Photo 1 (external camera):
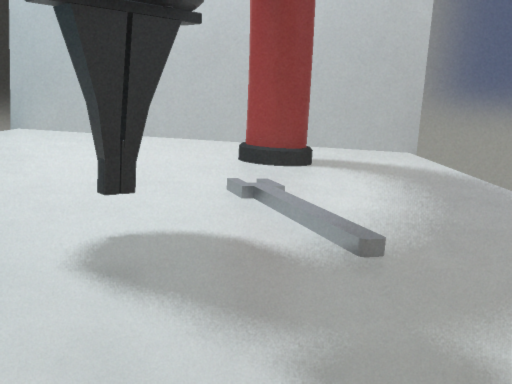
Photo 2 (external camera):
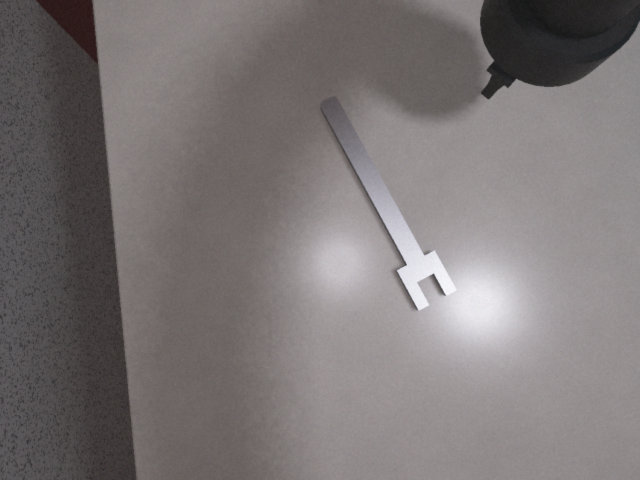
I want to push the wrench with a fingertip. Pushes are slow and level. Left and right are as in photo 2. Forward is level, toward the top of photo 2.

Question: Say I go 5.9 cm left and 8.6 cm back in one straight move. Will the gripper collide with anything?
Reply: No.
